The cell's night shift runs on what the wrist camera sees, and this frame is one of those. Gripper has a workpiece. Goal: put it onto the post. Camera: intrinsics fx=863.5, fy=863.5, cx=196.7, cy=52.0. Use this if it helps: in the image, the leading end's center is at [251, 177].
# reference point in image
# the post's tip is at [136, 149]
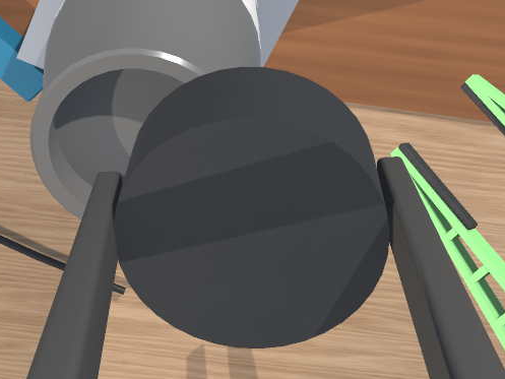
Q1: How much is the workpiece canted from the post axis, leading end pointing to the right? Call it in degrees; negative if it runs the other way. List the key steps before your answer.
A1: Leading end at [251, 177]
20 mm back along its center line: [250, 233]
If it were straight, that would be at [253, 233]
The difference has a component of 3.7 px to the left
At about 5.31 px/mm, that's 3.7 / 5.31 = 0.7 mm
Its tail end leans asin(0.7 / 20) = 2° that way, so its leading end points to the right
Answer: +2
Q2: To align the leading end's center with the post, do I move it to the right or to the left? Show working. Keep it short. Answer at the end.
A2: Leading end at [251, 177], post at [136, 149]
Gap along the axis ≈ 8.9 mm
Pushed straight on, it lands at [250, 155]
Its miss has a component of 114.6 px to the right
Scale that way ≈ 4.56 px/mm
Offset = 114.6 / 4.56 = 25.1 mm
Answer: Left
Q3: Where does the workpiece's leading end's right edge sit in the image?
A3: [373, 189]
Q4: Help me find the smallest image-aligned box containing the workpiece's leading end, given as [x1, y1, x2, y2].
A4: [130, 66, 374, 276]
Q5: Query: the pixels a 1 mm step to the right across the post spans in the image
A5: 4.6
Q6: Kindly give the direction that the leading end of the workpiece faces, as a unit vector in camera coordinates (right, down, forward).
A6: [0.07, -0.39, 0.92]
